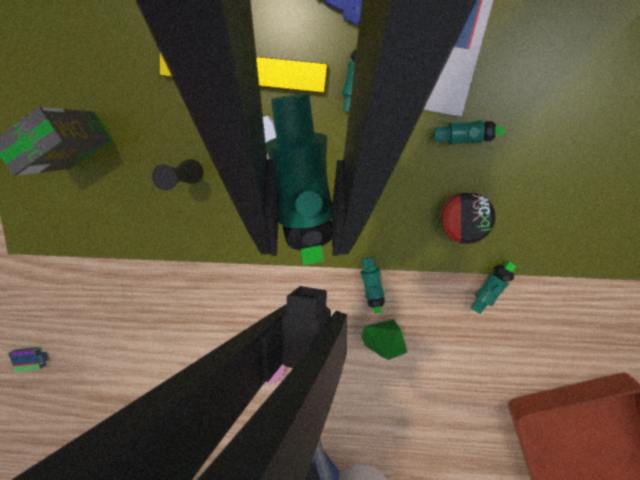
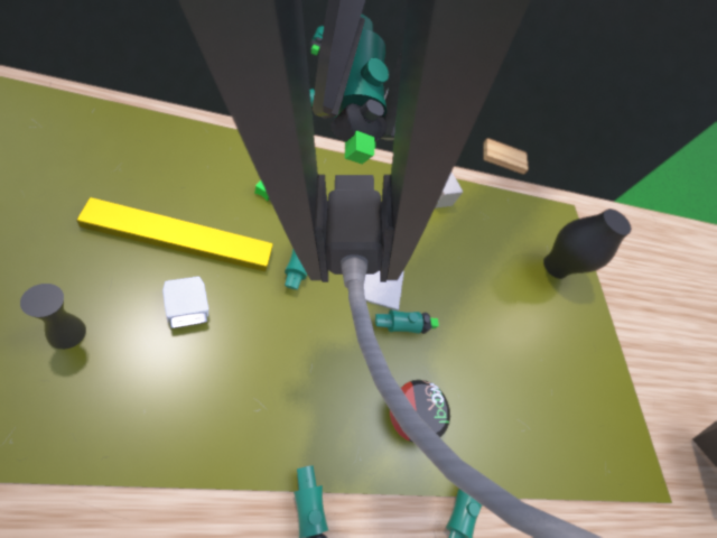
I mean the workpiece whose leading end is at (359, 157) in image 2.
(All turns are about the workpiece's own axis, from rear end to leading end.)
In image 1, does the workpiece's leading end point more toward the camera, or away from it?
Away
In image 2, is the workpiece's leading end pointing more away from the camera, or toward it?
Toward
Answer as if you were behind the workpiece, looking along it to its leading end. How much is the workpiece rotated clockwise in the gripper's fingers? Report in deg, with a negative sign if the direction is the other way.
-10
